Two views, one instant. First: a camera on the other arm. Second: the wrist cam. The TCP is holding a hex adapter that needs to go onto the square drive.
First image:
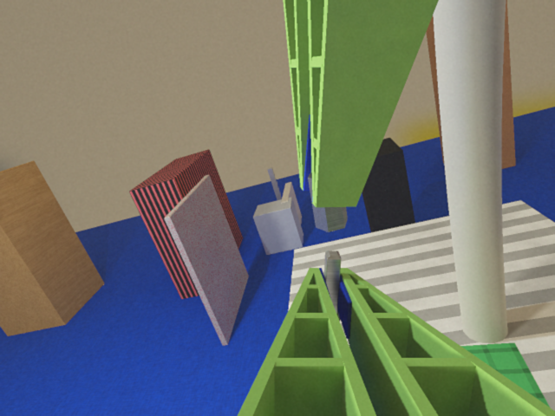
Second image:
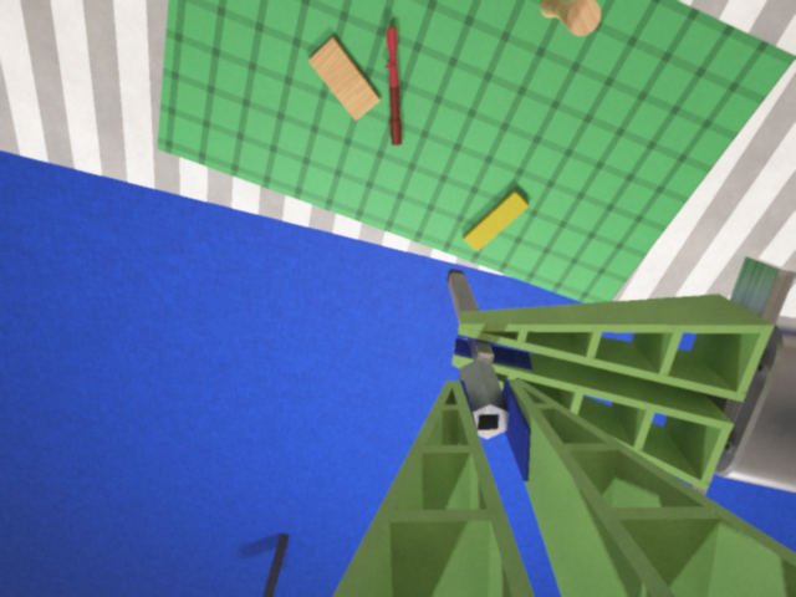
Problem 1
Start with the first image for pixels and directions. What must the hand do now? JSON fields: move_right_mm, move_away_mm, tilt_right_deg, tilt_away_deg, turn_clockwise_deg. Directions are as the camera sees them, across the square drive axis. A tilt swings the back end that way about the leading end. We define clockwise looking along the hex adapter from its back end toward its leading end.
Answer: {"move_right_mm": 1.5, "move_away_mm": -4.8, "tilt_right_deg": 10, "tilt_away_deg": 7, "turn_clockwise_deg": 10}
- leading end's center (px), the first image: (331,223)
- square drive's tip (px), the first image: (333,253)
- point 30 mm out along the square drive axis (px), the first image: (337,188)
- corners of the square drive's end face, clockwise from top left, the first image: (326,250), (338,250), (340,256), (328,256)
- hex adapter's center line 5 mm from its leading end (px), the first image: (330,214)
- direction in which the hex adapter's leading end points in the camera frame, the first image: [0.19, 0.88, 0.43]
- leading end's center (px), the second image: (475,375)
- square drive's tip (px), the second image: (484,362)
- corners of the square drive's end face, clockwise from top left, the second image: (479,355), (492,357), (490,369), (477,367)
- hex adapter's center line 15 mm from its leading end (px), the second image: (483,403)
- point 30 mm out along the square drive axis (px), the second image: (498,401)
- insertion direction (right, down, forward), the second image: [0.02, -0.30, 0.95]
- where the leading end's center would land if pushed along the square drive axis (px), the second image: (471,361)
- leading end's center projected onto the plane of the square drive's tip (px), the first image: (330,247)
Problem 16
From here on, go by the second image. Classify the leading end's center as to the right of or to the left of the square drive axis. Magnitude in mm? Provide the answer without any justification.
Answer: 4.7 mm left
